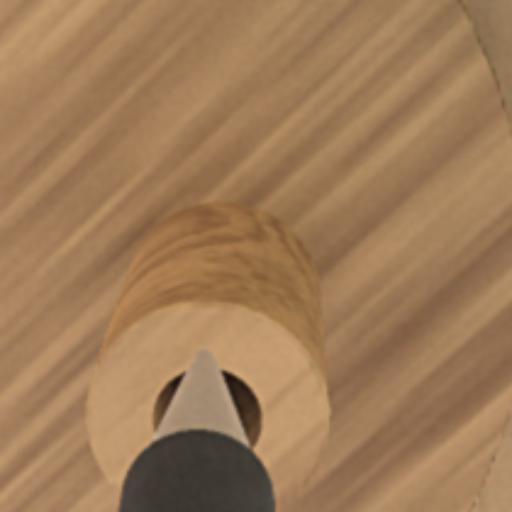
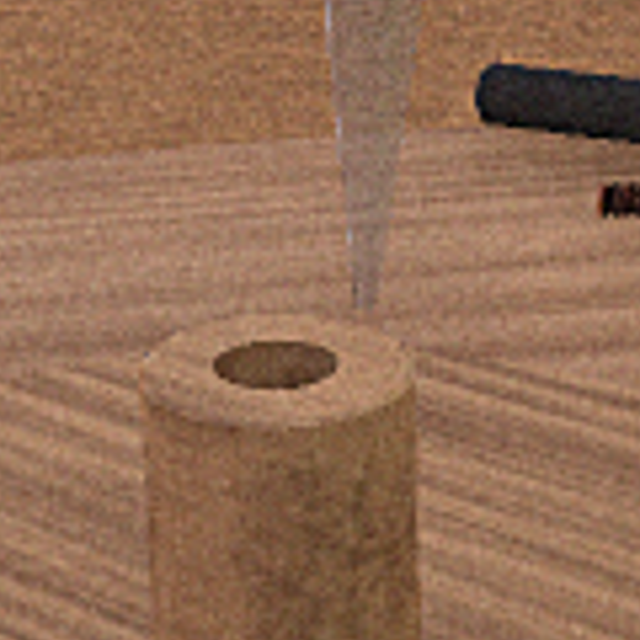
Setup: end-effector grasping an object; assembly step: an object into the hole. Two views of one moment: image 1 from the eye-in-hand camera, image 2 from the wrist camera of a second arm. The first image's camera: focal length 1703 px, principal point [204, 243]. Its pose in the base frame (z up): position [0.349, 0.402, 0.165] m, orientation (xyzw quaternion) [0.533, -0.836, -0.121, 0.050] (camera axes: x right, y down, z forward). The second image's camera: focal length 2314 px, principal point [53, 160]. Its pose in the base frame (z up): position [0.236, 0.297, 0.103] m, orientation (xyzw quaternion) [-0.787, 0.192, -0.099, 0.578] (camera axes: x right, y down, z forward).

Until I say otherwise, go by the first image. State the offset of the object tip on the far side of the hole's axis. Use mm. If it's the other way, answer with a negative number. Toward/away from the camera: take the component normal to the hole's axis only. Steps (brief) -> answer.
The first image: tip at [204, 359], hole at [207, 419]
The second image: tip at [365, 306], hole at [275, 364]
Let g be the gap along the axis, d the offset away from the first image's camera, and s the offset to the right in the first image
s ≈ -0.8 mm
In the first image it looks -4.5 mm out along the axis: 0.36 g + 0.93 d + 0.01 s = -4.5
In the second image it looks 3.8 mm out along the axis: 0.92 g + 0.02 d - 0.4 s = 3.8
Solving: g = 3.9 mm, d = -6.3 mm
=> -6.3
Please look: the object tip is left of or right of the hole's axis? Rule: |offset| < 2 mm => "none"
none
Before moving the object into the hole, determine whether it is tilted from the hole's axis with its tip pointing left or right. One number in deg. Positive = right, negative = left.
-1
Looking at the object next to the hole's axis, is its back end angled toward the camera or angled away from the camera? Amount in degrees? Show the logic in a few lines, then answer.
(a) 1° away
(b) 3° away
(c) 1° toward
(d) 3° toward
If it were straight, the object would be seen about 19° from end-on
It's seen about 16° from end-on
Its back end leans 19 - 16 = 3° toward the camera, so its tip points away from the camera
=> d
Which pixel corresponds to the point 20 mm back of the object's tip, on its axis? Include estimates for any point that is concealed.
[200, 447]
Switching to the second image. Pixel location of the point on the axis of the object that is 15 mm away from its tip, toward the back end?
[370, 100]
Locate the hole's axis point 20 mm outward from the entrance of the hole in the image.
[265, 88]
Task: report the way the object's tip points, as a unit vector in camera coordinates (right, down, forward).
[0.02, 0.94, 0.34]
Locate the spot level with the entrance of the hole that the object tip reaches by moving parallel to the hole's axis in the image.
[367, 359]
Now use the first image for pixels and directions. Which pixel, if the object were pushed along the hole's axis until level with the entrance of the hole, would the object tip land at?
[207, 343]
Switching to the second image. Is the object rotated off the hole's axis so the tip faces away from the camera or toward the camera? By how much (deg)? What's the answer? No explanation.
2° away
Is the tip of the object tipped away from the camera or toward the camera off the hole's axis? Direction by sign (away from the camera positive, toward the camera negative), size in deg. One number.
2
